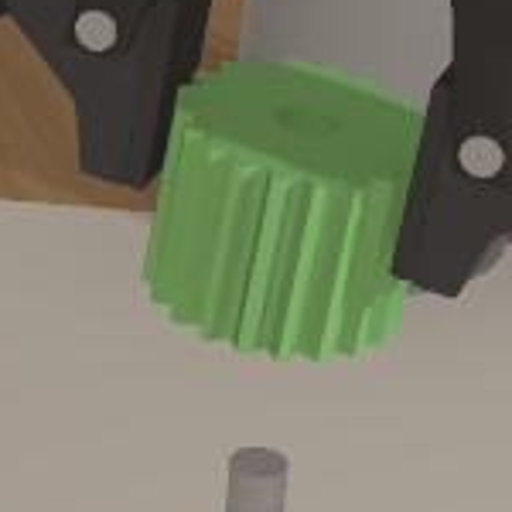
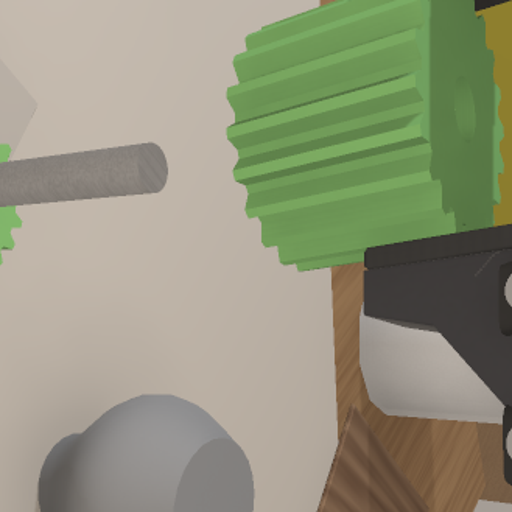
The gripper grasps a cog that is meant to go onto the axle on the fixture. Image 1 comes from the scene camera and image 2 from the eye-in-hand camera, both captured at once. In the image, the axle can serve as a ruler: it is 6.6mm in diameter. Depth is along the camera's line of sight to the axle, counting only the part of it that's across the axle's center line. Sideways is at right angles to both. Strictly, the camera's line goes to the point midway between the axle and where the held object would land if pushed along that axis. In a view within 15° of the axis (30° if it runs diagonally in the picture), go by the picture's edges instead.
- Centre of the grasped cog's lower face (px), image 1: [271, 292]

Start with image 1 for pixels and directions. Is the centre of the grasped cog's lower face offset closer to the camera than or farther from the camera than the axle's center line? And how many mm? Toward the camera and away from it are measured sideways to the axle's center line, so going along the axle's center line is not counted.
0 mm
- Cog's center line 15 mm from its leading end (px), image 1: [296, 175]
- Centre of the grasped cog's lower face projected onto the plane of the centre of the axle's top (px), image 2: [153, 168]
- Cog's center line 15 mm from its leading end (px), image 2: [405, 124]
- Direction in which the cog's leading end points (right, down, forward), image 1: [-0.11, 0.84, 0.53]

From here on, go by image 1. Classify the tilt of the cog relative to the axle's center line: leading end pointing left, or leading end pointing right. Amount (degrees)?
6° left

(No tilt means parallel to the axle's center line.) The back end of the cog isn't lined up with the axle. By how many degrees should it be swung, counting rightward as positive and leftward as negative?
-6°
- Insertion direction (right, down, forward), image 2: [-0.82, -0.12, 0.56]
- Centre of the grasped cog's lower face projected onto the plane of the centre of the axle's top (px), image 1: [257, 461]
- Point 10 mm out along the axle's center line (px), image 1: [264, 385]
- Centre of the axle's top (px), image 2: [153, 167]
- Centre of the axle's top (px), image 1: [258, 461]

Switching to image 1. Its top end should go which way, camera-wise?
Away from the camera.
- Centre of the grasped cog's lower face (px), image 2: [291, 153]

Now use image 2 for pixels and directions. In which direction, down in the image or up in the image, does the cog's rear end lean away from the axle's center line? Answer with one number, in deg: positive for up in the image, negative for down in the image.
6

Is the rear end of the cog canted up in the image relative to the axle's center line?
Yes
